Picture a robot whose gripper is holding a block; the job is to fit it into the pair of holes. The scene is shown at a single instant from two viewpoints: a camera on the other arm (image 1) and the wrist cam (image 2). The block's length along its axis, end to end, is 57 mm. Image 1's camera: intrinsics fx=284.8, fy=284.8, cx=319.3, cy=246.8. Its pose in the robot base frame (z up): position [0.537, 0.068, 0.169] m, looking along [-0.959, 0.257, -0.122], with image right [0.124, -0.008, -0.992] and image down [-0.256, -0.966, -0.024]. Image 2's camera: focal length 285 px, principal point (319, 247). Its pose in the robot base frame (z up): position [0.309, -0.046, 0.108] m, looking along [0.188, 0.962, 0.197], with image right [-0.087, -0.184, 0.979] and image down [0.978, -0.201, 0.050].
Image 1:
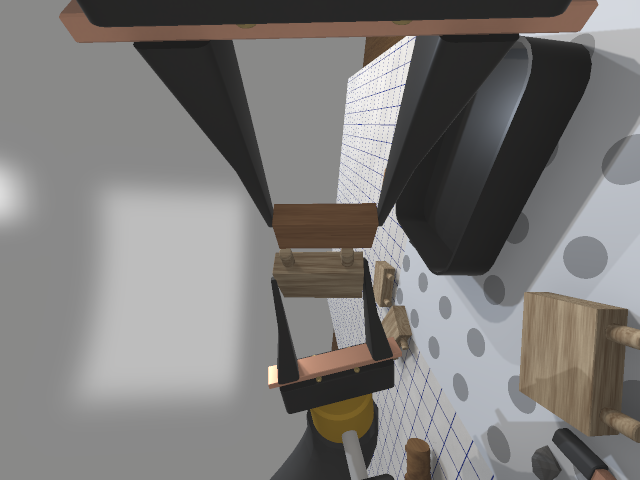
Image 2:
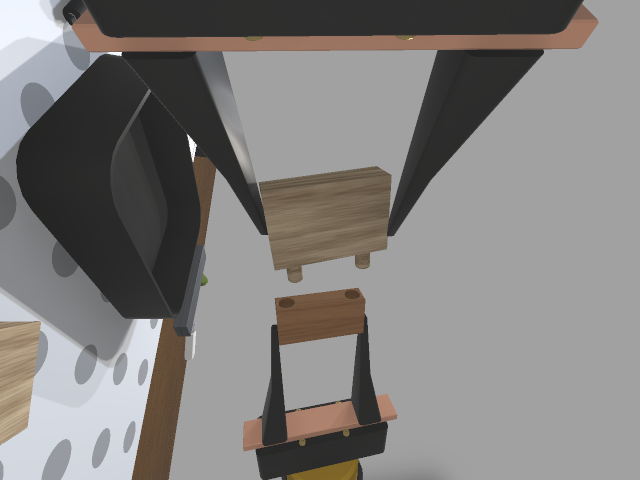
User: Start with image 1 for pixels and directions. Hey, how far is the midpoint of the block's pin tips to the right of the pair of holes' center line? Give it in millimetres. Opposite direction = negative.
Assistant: -6.4
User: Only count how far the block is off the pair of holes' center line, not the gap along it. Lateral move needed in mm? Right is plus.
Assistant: 6.4 mm
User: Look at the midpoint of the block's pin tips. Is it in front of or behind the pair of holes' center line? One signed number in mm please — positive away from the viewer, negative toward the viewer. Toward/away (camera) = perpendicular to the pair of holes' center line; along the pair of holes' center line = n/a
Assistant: 0.8
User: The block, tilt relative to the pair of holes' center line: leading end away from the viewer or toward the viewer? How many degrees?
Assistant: 5.1 deg away
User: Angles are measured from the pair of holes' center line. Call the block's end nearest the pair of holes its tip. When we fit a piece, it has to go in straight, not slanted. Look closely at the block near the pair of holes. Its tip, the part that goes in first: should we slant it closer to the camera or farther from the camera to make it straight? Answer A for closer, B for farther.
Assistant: A
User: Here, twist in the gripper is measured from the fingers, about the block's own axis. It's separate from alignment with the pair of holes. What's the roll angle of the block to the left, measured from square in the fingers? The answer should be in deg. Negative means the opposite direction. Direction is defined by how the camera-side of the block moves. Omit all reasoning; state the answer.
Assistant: 15.2
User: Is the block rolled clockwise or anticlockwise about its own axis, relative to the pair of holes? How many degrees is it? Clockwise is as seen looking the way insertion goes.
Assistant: 2.0 deg anticlockwise
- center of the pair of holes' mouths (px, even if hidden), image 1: (325, 239)
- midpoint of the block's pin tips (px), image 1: (315, 251)
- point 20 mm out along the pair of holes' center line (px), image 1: (325, 253)
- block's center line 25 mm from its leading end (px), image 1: (319, 269)
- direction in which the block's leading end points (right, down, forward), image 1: [-0.10, -0.54, -0.84]
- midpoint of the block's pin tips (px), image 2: (329, 272)
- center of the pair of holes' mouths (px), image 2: (319, 298)
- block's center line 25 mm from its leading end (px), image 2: (327, 235)
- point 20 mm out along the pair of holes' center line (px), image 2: (319, 270)
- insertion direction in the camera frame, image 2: [0.01, 0.90, 0.43]
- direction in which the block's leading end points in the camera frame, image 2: [0.07, 0.86, 0.51]
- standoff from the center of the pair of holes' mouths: 17.6 mm
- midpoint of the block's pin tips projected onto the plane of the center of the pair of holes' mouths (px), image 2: (329, 296)
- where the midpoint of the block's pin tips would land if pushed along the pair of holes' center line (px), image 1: (314, 238)
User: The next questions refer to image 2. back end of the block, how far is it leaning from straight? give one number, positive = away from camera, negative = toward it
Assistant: -5.7°
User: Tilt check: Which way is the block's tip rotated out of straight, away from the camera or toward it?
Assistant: The tip is rotated 5.7° away from the camera.
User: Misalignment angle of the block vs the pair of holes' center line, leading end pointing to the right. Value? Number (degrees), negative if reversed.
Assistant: 3.2
